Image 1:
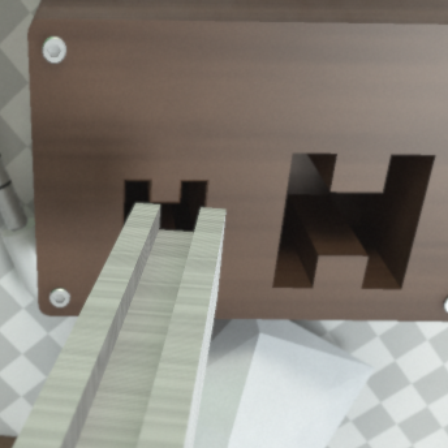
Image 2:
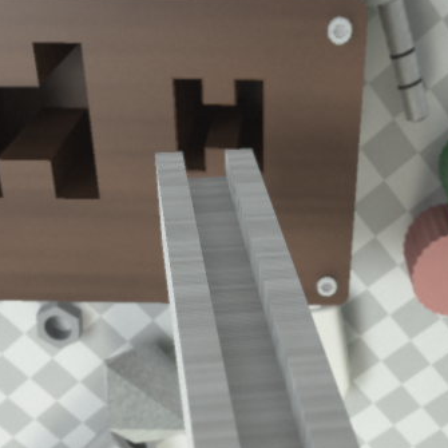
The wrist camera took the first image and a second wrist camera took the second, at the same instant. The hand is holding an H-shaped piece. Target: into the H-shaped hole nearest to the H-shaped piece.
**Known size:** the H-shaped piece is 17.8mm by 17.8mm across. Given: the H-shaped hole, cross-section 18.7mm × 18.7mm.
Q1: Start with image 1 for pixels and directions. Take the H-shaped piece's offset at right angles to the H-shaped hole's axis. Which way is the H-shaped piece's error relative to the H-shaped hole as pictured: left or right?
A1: Right
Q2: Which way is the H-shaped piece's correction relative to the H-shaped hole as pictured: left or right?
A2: Left
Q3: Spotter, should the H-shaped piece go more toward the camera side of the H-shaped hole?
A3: No
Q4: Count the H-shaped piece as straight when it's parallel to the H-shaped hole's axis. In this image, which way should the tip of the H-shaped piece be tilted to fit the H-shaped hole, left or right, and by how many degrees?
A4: Left, 9 degrees
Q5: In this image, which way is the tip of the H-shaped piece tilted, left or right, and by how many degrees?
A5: Right, 9 degrees
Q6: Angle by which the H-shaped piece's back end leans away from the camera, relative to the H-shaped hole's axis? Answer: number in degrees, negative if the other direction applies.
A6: -5
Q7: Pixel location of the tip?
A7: x=177, y=250
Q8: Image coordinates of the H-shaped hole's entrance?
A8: x=163, y=222
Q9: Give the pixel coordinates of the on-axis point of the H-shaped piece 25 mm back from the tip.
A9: x=164, y=295
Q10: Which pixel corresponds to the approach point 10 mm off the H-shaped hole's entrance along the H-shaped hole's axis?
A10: x=165, y=238
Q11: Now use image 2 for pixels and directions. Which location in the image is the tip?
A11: x=205, y=197
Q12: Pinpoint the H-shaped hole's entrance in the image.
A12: x=220, y=127
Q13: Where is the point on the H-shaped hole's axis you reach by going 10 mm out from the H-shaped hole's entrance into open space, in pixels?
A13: x=217, y=141
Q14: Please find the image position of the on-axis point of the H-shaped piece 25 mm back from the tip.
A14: x=219, y=256
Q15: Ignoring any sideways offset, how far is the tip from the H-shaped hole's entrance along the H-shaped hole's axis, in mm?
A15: 29.1 mm
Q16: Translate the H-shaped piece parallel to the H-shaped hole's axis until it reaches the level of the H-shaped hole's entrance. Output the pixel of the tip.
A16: x=215, y=150
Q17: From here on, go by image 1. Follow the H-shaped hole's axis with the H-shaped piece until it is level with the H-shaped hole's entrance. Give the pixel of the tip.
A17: x=169, y=201
